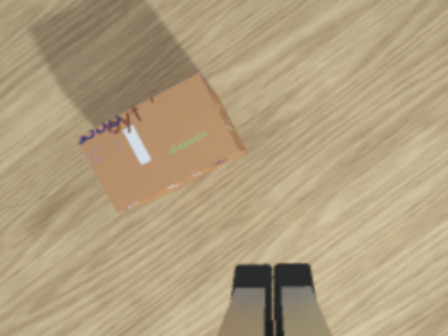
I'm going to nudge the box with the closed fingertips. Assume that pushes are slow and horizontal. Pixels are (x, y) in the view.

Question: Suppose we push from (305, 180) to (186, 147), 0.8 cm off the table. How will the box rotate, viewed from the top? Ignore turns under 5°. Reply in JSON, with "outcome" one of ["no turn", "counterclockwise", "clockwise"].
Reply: {"outcome": "counterclockwise"}
